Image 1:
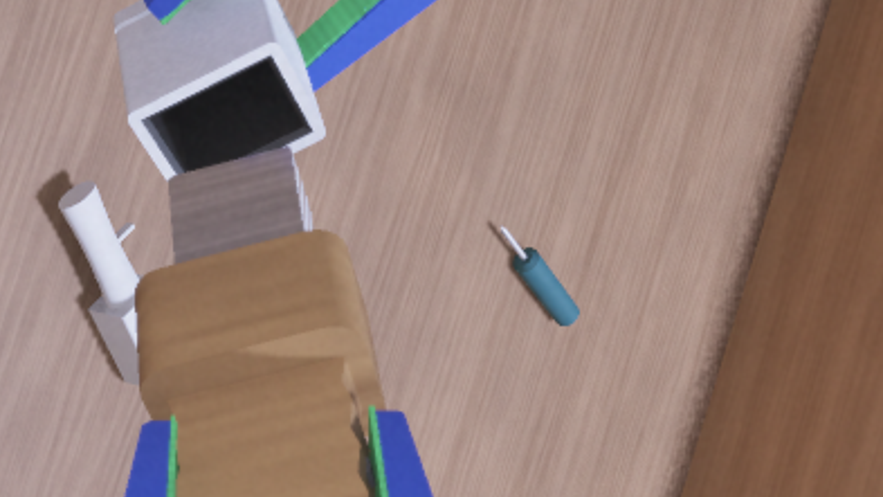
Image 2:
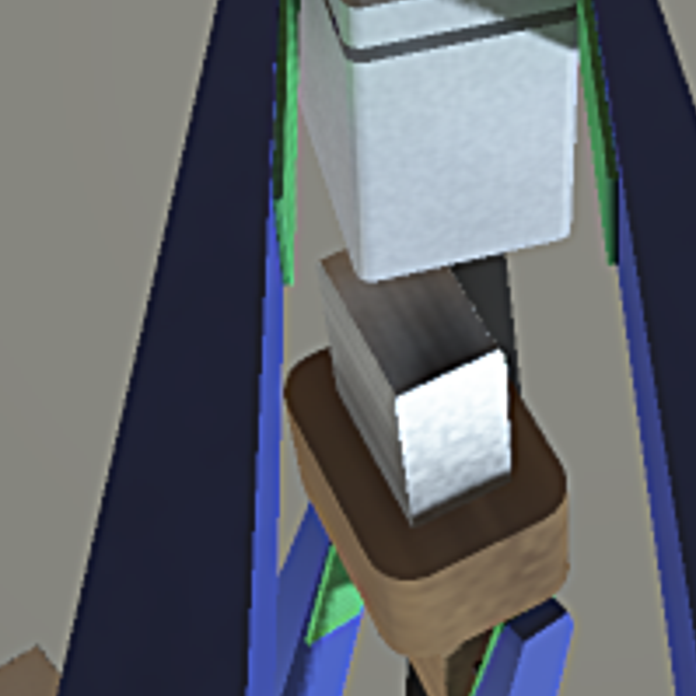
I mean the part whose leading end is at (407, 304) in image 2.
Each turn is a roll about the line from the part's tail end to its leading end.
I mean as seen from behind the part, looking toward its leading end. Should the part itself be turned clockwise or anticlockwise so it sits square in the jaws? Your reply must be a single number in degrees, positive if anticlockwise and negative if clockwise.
-13
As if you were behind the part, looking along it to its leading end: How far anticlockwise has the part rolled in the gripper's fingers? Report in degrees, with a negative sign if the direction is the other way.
13
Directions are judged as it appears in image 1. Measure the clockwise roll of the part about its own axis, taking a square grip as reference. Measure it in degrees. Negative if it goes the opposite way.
-13
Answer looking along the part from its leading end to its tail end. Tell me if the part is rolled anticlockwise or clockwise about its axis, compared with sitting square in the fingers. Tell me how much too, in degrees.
clockwise, 13 degrees
